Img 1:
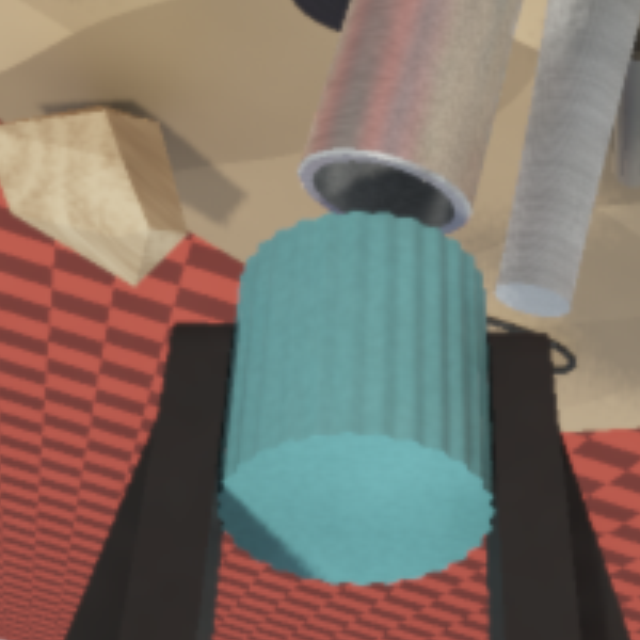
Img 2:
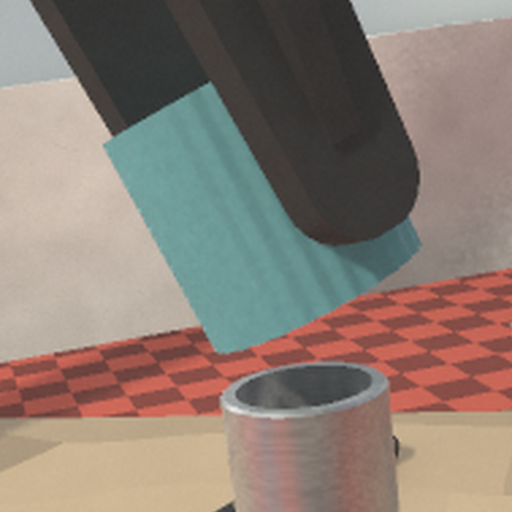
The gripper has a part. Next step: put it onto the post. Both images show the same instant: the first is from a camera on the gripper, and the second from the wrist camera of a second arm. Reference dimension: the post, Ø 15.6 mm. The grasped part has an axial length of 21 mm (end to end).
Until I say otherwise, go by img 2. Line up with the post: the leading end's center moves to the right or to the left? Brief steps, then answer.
Leading end at [316, 296], post at [303, 386]
Gap along the axis ≈ 8.0 mm
Pushed straight on, it lands at [325, 379]
Its miss has a component of 22.7 px to the right
Scale that way ≈ 10.82 px/mm
Offset = 22.7 / 10.82 = 2.1 mm
So: Left

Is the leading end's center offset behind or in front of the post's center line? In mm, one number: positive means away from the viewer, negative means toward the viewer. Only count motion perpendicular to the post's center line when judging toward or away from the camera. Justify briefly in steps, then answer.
Img 2: leading end at [316, 296], post at [303, 386]
Img 1: leading end at [362, 292], post at [383, 197]
Let g be the gap along the axis, d the offset away from img 2's camera, and s the offset to the right in img 2
s ≈ 2.1 mm
In img 2 it looks 8.0 mm out along the axis: 0.95 g + 0.3 d = 8.0
In img 1 it looks 0.5 mm across the axis (right is positive): 0.93 d - 0.37 s = 0.5
Solving: g = 8.0 mm, d = 1.4 mm
So: 1.4

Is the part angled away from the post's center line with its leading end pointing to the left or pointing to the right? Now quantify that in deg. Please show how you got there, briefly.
Leading end at [316, 296]
20 mm back along its center line: [212, 95]
If it were straight, that would be at [292, 69]
The difference has a component of 83.2 px to the left
At about 11.57 px/mm, that's 83.2 / 11.57 = 7.2 mm
Its back end leans asin(7.2 / 20) = 21° that way, so its leading end points to the right
So: 21° right

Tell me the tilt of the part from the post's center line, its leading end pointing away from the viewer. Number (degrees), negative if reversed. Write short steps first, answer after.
If it were straight, the part would be seen about 77° from end-on
It's seen about 81° from end-on
Its back end leans 81 - 77 = 4° away from the viewer, so its leading end points toward the viewer
So: -4
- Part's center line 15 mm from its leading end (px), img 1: [357, 446]
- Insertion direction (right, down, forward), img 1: [0.24, -0.81, 0.53]
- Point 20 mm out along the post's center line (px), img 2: [278, 167]
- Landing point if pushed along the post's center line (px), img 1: [385, 209]
